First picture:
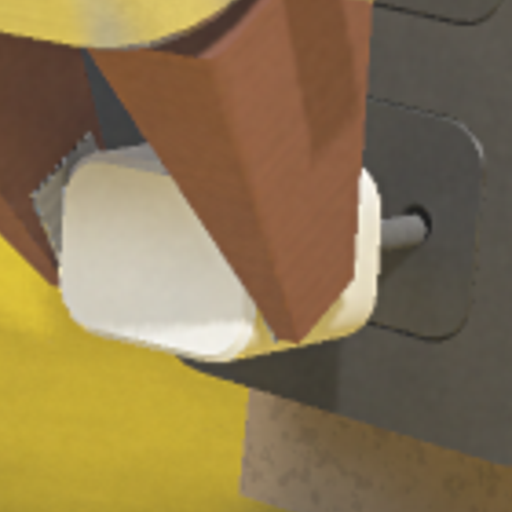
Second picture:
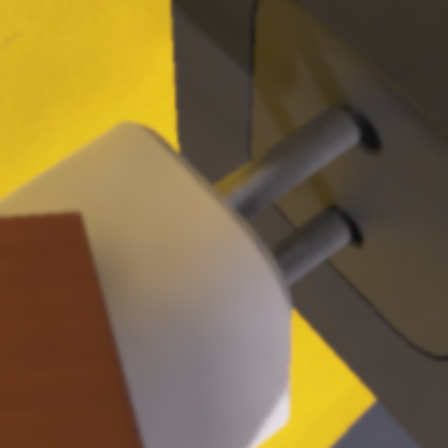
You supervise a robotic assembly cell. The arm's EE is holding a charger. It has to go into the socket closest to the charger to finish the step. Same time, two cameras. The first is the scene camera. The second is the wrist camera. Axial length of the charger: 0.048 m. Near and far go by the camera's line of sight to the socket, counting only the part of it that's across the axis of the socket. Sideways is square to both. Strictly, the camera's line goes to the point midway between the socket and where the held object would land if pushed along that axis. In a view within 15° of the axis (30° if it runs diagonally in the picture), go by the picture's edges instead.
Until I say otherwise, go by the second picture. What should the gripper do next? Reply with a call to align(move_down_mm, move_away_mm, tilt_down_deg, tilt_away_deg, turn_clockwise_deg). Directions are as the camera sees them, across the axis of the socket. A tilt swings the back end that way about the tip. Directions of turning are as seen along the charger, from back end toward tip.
align(1.1, -0.6, 0, 0, 3)
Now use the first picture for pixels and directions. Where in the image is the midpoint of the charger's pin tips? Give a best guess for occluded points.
(361,218)
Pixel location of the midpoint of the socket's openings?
(362,209)
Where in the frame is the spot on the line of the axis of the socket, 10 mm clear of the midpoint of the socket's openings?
(320,217)
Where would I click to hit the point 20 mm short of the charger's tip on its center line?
(276,234)
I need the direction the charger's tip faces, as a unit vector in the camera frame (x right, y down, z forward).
[0.72, -0.09, 0.69]
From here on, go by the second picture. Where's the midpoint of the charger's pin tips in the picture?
(343,174)
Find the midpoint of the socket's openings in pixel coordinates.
(352,181)
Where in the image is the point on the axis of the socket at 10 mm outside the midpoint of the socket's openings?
(281,232)
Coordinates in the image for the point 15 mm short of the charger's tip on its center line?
(234,252)
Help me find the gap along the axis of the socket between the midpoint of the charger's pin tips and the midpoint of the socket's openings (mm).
0.2
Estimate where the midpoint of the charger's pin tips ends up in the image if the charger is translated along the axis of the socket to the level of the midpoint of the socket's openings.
(344,174)
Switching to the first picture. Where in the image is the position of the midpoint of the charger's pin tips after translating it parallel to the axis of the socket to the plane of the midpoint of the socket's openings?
(362,218)
